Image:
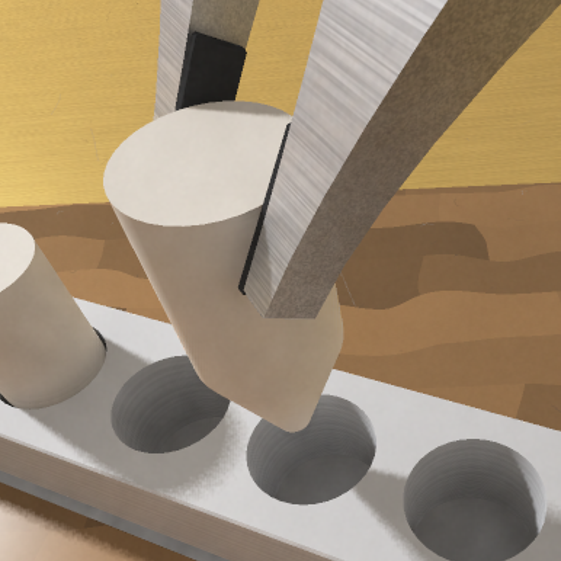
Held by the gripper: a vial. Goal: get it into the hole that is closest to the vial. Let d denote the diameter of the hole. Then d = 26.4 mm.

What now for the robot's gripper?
Move the vial 1 mm right. Then push it straight in.
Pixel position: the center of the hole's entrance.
(311, 446)
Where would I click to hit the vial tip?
(294, 418)
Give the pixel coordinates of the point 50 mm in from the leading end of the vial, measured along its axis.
(215, 186)
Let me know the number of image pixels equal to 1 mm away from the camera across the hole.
4.1
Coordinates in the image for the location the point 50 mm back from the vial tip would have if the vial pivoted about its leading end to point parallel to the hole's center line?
(212, 184)
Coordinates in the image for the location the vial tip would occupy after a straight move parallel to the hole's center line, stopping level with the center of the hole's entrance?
(304, 448)
